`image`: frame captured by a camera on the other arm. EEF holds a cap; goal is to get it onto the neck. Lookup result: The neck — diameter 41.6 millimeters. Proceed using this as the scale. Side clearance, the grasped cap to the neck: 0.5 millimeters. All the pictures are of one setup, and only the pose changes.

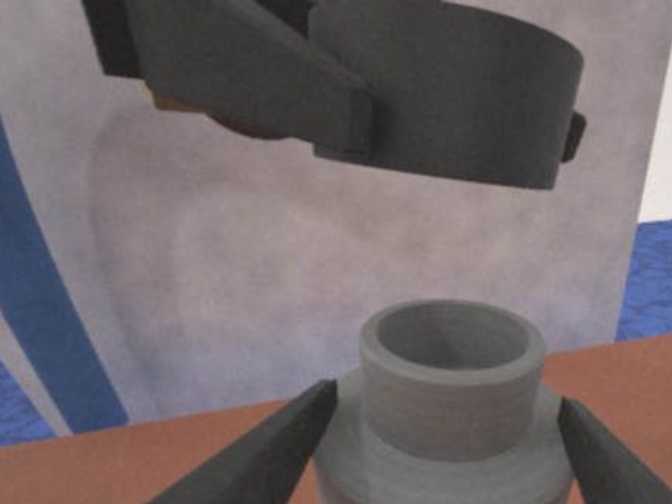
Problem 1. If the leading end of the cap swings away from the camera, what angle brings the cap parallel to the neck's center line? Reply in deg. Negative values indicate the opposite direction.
2
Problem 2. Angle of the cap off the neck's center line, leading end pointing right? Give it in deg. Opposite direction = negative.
-4
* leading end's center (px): (436, 172)
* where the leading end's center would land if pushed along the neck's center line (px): (430, 314)

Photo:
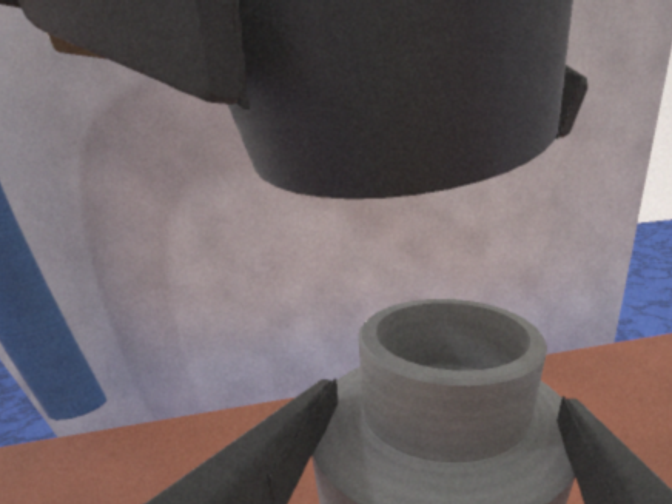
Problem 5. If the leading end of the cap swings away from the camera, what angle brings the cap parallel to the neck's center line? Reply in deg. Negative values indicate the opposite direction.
-16
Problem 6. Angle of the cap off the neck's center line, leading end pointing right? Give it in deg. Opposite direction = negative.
8
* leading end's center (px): (405, 137)
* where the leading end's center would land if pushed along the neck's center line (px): (404, 340)

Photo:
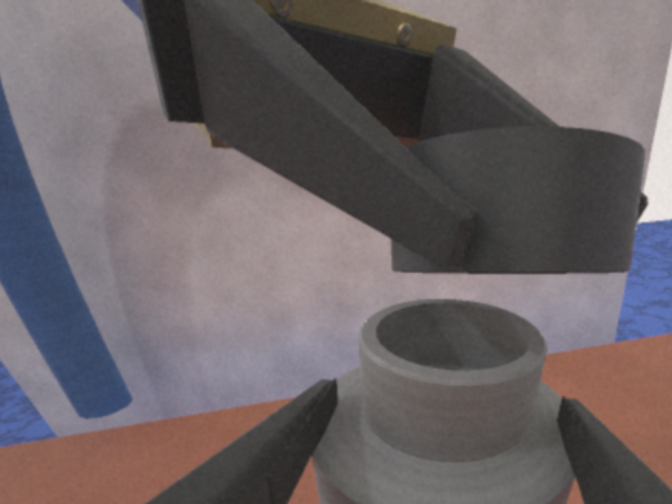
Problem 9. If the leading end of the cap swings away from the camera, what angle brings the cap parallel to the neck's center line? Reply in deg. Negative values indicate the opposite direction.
15
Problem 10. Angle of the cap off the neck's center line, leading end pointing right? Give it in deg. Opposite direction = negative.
5
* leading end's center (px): (505, 270)
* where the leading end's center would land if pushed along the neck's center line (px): (497, 331)
